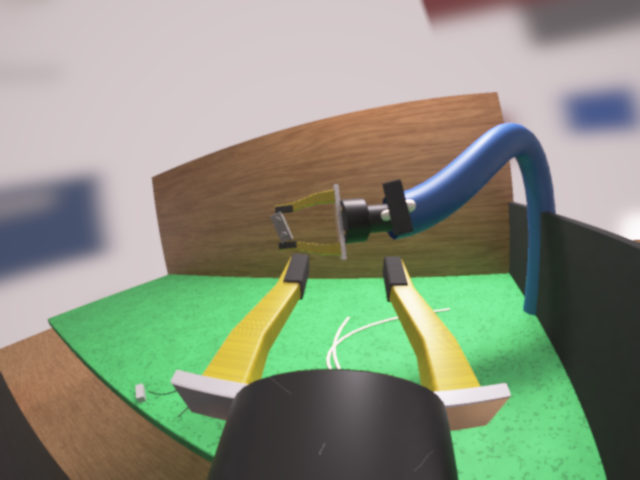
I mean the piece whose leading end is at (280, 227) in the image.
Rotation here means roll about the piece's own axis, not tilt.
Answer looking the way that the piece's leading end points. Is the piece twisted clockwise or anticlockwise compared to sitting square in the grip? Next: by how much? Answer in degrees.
18.5° clockwise

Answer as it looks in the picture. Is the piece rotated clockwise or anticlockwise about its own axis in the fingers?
anticlockwise

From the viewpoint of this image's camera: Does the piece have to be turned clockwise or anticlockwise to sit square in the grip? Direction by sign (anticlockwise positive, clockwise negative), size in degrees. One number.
-18.5
